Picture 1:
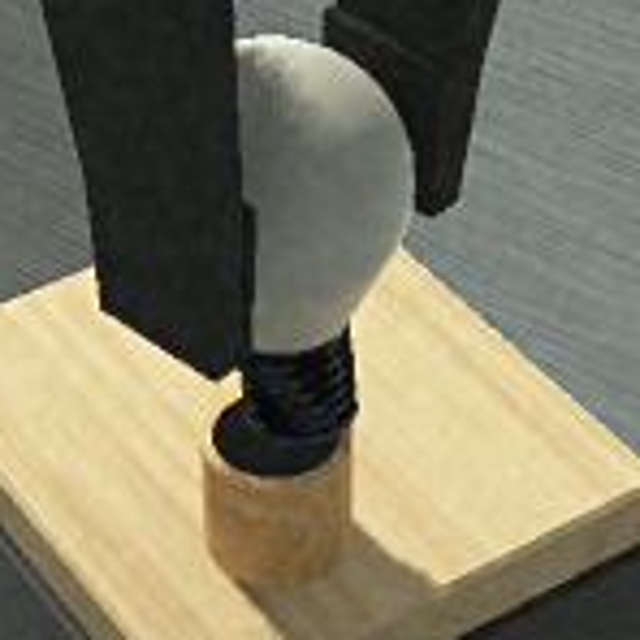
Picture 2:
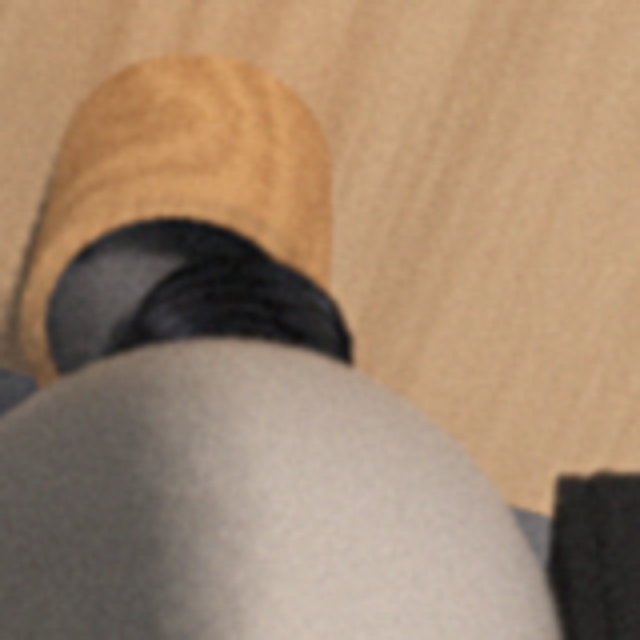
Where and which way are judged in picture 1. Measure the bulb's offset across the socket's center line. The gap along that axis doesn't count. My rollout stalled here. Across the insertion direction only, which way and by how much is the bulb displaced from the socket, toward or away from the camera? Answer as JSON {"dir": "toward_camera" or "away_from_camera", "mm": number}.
{"dir": "away_from_camera", "mm": 2.1}

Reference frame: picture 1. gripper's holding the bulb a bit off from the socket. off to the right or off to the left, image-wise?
to the right

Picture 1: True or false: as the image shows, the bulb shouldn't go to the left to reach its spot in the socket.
False

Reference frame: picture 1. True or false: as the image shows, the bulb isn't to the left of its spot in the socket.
True

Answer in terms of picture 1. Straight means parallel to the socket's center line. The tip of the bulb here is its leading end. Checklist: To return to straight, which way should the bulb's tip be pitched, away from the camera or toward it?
The tip should be pitched 6° away from the camera.

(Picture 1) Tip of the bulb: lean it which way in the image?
Left
